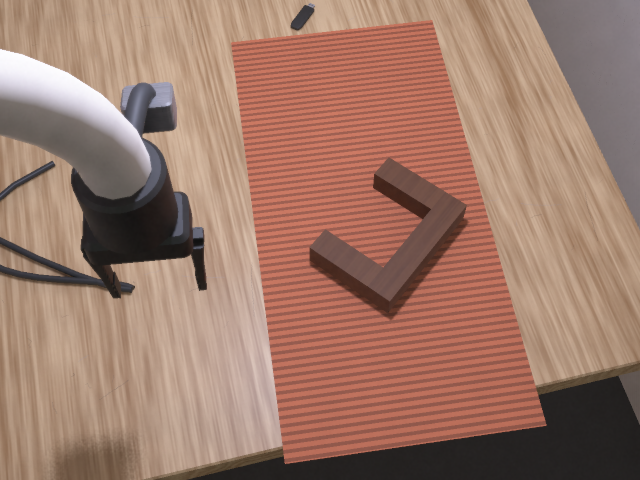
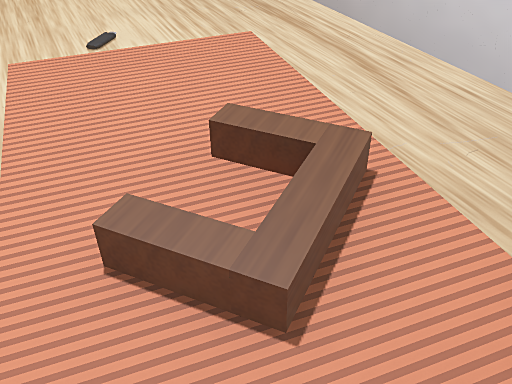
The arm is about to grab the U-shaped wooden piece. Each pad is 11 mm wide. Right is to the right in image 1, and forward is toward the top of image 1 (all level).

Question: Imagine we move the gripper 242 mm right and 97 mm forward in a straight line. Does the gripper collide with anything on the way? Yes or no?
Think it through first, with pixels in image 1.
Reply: Path of the gripper's tip: (160, 288) to (461, 183)
Height above the table: 197 mm to 197 mm
Nothing is in the way.
Answer: No
